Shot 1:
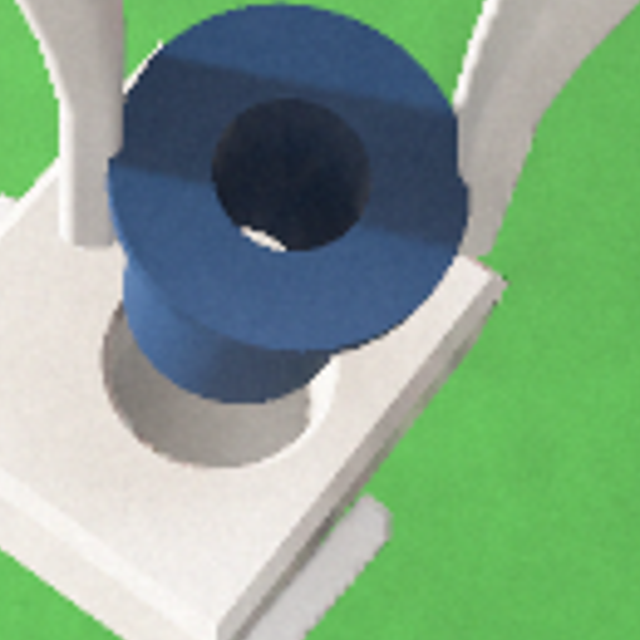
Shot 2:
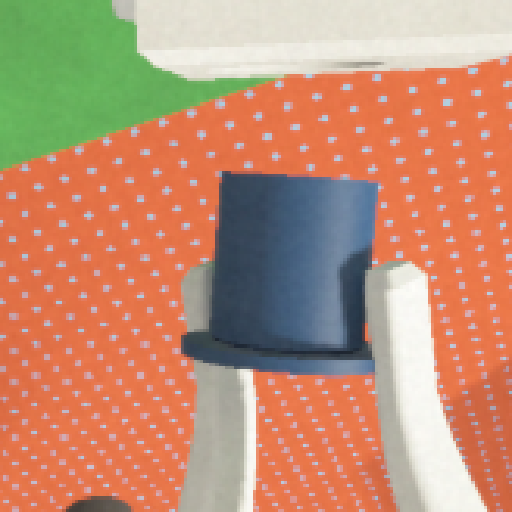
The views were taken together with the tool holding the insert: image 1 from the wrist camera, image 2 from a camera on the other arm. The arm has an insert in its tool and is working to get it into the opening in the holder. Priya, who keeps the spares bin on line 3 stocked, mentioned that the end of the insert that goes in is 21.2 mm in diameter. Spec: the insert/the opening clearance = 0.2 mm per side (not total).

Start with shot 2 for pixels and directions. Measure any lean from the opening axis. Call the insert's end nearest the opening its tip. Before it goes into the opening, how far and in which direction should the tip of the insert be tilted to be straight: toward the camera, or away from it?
4.1° toward the camera
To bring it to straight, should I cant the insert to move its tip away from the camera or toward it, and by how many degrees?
Tip toward the camera, 4.1°
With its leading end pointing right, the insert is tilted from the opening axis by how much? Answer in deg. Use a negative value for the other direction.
6.0
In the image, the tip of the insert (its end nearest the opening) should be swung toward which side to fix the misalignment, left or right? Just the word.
left
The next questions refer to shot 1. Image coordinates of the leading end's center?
x=237, y=293
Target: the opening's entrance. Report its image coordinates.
x=219, y=363
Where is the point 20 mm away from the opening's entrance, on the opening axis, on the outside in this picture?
x=246, y=261
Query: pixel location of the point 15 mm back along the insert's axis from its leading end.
x=268, y=225
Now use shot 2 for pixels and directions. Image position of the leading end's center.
x=299, y=176
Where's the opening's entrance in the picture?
x=296, y=68
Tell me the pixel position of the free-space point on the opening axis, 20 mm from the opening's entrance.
x=299, y=220
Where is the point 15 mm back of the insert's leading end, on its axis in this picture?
x=290, y=288
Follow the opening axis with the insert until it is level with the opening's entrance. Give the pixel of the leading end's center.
x=296, y=68
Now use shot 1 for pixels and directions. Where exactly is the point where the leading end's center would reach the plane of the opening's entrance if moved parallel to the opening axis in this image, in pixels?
x=218, y=362
